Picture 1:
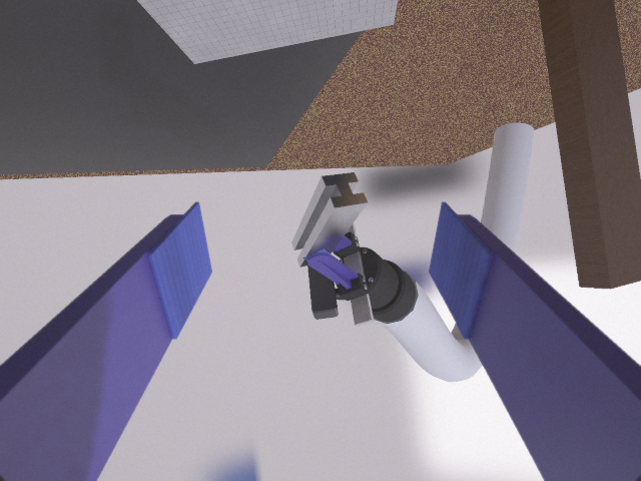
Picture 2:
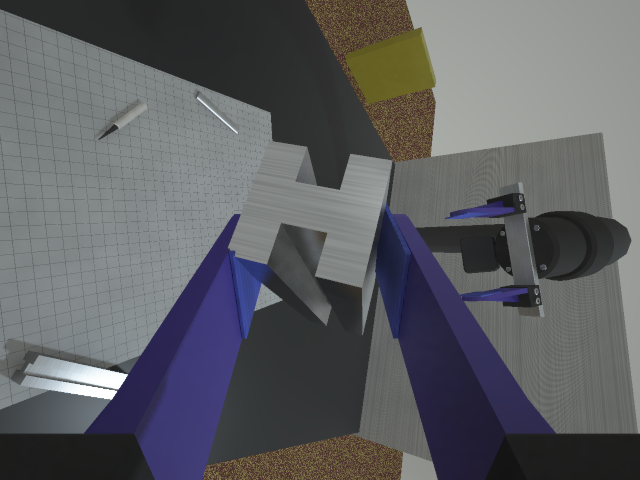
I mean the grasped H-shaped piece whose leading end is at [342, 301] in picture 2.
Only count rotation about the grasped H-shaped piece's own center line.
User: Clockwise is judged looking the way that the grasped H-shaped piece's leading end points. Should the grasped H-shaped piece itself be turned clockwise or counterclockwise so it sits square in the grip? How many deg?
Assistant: 16° counterclockwise

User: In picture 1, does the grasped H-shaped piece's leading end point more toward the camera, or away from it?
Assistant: toward
